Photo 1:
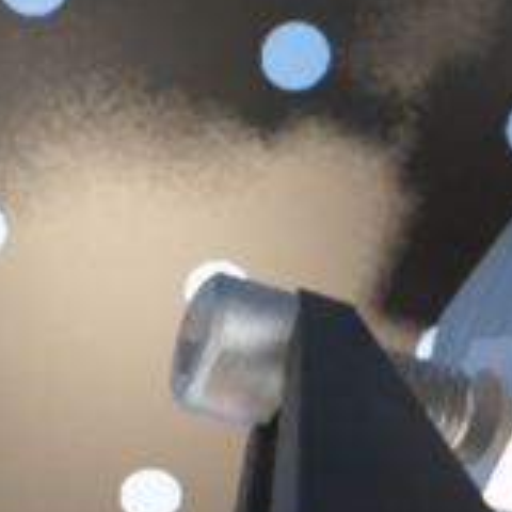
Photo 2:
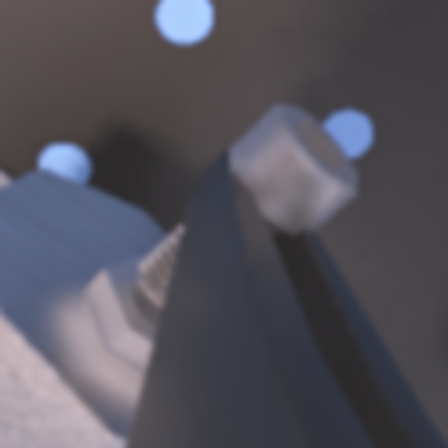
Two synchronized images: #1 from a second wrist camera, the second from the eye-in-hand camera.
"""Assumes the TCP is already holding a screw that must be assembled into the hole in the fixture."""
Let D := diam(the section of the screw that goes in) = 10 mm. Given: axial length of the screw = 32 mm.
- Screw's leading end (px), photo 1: [452, 410]
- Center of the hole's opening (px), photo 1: [477, 416]
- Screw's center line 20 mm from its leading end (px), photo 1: [292, 365]
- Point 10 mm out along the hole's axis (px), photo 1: [395, 391]
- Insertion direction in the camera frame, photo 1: [0.94, 0.30, 0.17]
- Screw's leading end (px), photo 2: [163, 286]
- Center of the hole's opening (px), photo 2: [162, 309]
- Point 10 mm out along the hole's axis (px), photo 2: [208, 265]
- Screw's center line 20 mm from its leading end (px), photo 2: [259, 201]
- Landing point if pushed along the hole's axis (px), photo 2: [155, 294]
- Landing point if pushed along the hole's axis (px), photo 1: [466, 415]

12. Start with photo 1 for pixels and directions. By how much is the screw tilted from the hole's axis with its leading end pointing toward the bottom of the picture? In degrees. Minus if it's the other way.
-1

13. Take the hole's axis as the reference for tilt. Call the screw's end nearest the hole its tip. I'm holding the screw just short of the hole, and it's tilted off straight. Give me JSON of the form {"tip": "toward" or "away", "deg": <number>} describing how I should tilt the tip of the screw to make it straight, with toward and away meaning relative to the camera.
{"tip": "toward", "deg": 4}

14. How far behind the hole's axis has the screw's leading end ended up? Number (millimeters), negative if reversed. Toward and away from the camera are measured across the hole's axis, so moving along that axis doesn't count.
2.8

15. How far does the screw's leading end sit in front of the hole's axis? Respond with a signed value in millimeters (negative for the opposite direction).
-2.8

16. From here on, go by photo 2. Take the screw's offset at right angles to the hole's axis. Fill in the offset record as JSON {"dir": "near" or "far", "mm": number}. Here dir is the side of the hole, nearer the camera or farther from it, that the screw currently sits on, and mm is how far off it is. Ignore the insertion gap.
{"dir": "far", "mm": 1.7}

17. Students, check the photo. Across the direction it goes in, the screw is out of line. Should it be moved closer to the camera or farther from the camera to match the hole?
Closer
